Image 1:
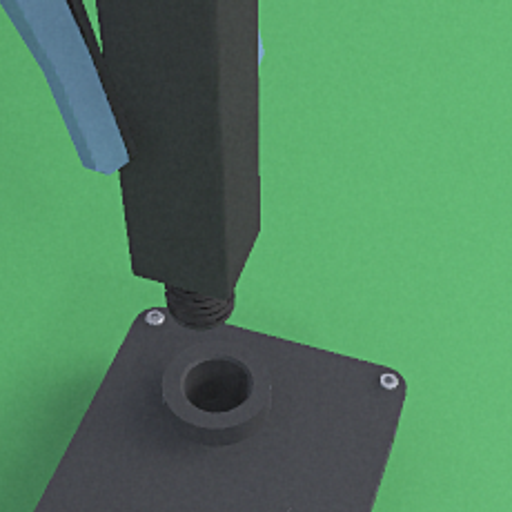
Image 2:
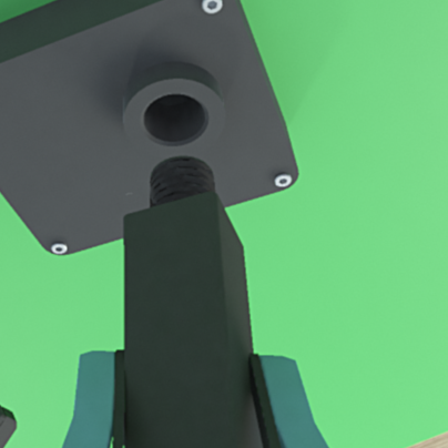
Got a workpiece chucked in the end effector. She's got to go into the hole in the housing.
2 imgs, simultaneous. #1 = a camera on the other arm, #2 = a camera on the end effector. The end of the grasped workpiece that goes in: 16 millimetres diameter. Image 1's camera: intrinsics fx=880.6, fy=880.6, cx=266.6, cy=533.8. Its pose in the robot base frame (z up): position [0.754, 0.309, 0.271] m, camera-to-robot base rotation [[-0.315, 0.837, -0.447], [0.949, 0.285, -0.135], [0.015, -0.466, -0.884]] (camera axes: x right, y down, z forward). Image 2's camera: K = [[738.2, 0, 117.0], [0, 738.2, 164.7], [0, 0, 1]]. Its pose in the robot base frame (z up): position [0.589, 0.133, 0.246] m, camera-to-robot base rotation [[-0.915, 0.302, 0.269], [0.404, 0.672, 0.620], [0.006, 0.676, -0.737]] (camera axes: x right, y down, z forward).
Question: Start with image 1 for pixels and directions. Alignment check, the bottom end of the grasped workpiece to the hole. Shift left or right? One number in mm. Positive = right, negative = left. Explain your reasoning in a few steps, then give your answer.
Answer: Tip at (201, 304), hole at (216, 383)
Gap along the axis ≈ 26.2 mm
Pushed straight in, it lands at (206, 375)
Its miss has a component of 9.7 px left
Scale that way ≈ 3.91 px/mm
Offset = 9.7 / 3.91 = 2.5 mm
Final answer: 2.5
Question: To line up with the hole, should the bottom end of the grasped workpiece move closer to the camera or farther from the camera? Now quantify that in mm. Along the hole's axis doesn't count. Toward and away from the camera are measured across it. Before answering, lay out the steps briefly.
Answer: Image 1: tip at (201, 304), hole at (216, 383)
Image 2: tip at (181, 177), hole at (174, 120)
Let g be the gap along the axis, d the offset away from image 1's camera, and s the offset to the right in image 1
s ≈ -2.5 mm
In image 1 it looks 18.0 mm out along the axis: 0.61 g + 0.79 d + 0.01 s = 18.0
In image 2 it looks 13.9 mm out along the axis: 0.63 g - 0.49 d + 0.6 s = 13.9
Solving: g = 26.4 mm, d = 2.5 mm
Final answer: closer, 2.5 mm
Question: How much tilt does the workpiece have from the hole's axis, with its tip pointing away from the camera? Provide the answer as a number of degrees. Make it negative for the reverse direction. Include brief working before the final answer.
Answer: If it were straight, the workpiece would be seen about 43° from end-on
It's seen about 40° from end-on
Its back end leans 43 - 40 = 3° closer to the camera, so its tip points farther from the camera
Final answer: 3
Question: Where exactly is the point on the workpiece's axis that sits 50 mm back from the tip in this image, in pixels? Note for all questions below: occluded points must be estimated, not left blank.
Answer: (187, 120)
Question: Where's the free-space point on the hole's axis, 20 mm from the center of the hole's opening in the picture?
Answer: (213, 330)
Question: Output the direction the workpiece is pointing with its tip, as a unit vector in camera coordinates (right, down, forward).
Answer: [-0.02, 0.42, 0.91]
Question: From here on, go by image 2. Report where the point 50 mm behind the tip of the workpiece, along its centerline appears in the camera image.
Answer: (191, 360)
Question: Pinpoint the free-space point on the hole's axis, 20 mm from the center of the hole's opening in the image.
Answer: (179, 170)
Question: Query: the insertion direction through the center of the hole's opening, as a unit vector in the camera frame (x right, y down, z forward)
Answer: [-0.01, -0.68, 0.74]
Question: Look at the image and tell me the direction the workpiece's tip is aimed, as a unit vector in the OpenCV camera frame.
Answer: [0.02, -0.70, 0.71]
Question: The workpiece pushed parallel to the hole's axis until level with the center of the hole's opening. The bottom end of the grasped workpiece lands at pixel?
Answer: (174, 110)
